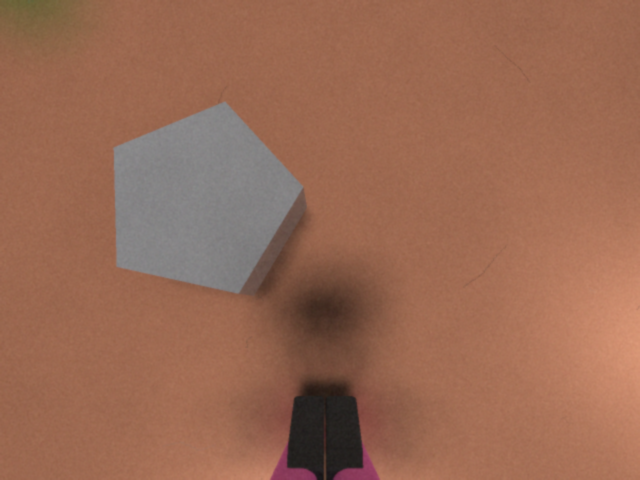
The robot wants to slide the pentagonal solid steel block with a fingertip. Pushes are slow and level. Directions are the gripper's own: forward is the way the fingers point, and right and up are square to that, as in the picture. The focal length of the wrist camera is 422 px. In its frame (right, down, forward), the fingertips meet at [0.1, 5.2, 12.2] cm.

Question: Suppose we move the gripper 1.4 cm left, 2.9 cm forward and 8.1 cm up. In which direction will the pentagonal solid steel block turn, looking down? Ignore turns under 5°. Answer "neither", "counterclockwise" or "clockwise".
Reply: counterclockwise
